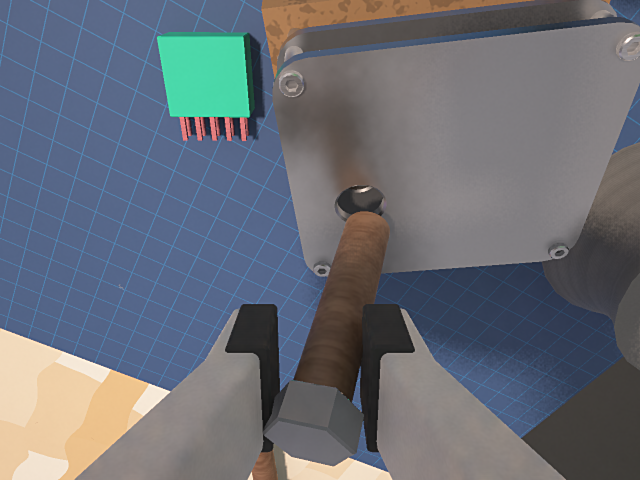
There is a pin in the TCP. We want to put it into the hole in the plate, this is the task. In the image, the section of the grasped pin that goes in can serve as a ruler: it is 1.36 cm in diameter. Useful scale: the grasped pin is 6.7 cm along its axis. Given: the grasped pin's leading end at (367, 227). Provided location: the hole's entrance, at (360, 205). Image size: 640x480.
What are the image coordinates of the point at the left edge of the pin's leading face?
(348, 226)
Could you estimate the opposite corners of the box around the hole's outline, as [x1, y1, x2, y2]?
[337, 186, 383, 223]
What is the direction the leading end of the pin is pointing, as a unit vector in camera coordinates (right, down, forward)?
[0.25, -0.67, 0.70]
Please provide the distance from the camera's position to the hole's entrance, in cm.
13.8 cm
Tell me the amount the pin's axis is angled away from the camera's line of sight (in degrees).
42 deg
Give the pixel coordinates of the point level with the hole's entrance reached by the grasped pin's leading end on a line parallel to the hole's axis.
(366, 218)
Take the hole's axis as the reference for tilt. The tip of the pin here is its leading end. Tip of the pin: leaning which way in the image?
Right
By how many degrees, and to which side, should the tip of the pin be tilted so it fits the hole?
14° to the left
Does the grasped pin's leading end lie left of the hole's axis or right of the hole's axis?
Right
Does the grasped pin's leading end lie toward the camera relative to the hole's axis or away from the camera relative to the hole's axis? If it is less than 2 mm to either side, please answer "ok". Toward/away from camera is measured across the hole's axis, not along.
Away
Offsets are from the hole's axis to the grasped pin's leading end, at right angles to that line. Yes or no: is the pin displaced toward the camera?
No
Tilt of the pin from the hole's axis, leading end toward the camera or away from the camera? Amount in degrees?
Away, 3 deg
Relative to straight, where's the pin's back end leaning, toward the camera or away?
It's leaning toward the camera.
